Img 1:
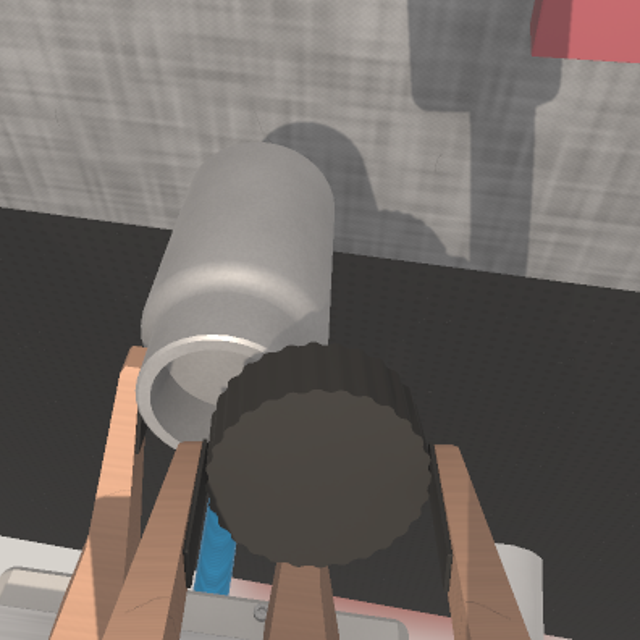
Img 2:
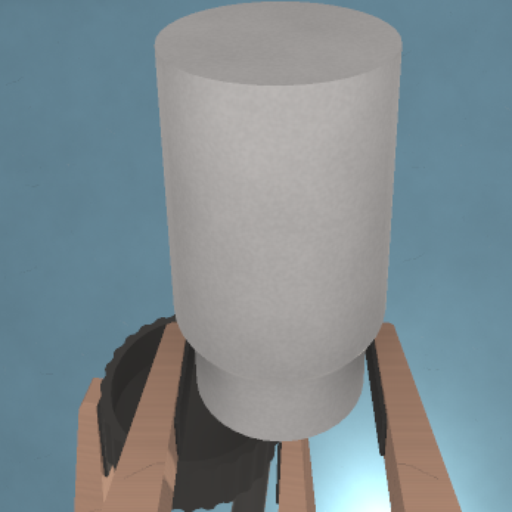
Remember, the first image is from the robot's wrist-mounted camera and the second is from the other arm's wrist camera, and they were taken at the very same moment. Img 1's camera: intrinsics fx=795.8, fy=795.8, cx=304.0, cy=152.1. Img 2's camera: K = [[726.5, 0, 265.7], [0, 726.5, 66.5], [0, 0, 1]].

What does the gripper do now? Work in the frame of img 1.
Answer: Tilt the held object's rear end 5° left and 7° farther from the camera, pivoting on its leading end. Move the held object 18.7 mm left and 3.2 mm farther from the camera. Then guide it straight on.
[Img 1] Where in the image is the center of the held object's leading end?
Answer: [315, 430]
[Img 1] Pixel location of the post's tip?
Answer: [220, 404]
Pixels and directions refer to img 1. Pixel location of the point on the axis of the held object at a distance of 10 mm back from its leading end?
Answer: [318, 469]
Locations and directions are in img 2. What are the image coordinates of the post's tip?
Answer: [280, 373]
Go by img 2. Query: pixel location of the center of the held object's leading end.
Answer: [193, 383]
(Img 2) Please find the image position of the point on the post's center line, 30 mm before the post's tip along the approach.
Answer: [280, 477]
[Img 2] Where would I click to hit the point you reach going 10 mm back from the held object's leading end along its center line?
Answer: [192, 413]
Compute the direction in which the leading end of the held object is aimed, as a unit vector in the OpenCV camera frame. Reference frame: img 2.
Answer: [0.06, -0.87, -0.49]
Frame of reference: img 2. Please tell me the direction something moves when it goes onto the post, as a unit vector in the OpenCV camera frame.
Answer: [-0.01, -0.93, -0.38]
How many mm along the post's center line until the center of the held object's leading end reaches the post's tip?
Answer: 6.4 mm
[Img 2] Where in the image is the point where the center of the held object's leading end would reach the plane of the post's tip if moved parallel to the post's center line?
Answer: [191, 360]
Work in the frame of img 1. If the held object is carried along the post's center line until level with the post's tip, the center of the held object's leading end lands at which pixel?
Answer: [316, 405]
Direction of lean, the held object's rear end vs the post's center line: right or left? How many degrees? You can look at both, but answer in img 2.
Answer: 4° left
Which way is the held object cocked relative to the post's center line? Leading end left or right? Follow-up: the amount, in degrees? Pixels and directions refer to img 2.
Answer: 4° right
